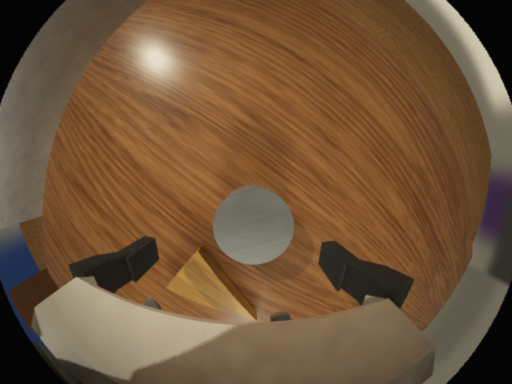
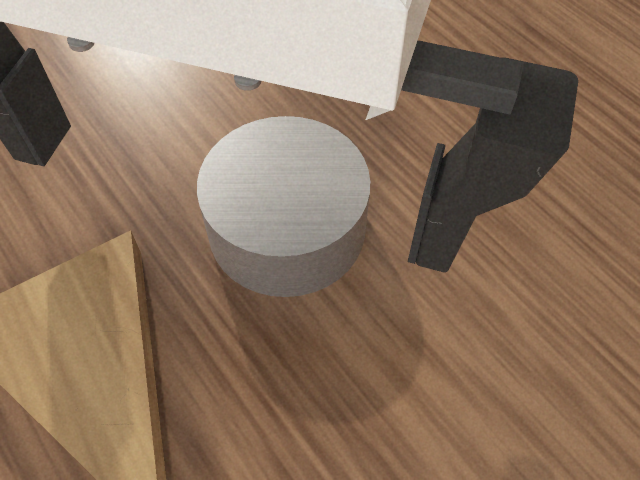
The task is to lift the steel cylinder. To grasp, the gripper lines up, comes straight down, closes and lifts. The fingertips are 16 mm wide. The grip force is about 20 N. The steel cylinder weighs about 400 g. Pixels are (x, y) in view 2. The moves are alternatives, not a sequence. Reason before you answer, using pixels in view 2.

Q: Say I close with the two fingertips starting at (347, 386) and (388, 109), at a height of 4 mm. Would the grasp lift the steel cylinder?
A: Way in: clear.
The fingers overlap it by 21 mm from their tips.
They meet a corner or a slope.
That's too steep for friction to hold.
Answer: No

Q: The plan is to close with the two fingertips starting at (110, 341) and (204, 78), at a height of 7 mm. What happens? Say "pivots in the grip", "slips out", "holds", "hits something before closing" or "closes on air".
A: Way in: a finger hits the triangular block at (130, 338).
Answer: hits something before closing

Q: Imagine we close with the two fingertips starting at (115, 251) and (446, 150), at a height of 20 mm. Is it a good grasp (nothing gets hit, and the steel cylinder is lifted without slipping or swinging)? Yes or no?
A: Way in: clear.
The fingers overlap it by 5 mm from their tips.
Width at the pads: 50 mm
Once gripped, the pads press on it head-on.
Weight: about 400 g
Center of mass: (285, 205), 3 mm horizontally from the middle of where it's gripped
The pads can hold that.
Answer: Yes

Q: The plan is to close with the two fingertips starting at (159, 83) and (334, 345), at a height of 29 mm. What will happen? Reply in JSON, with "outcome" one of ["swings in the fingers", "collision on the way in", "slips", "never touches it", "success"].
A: Way in: clear.
Between the pads: nothing. They close 4 mm short of it.
Answer: {"outcome": "never touches it"}

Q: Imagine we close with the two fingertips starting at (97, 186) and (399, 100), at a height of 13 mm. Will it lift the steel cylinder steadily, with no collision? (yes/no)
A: Way in: clear.
The fingers overlap it by 12 mm from their tips.
They meet a corner or a slope.
That's too steep for friction to hold.
Answer: no
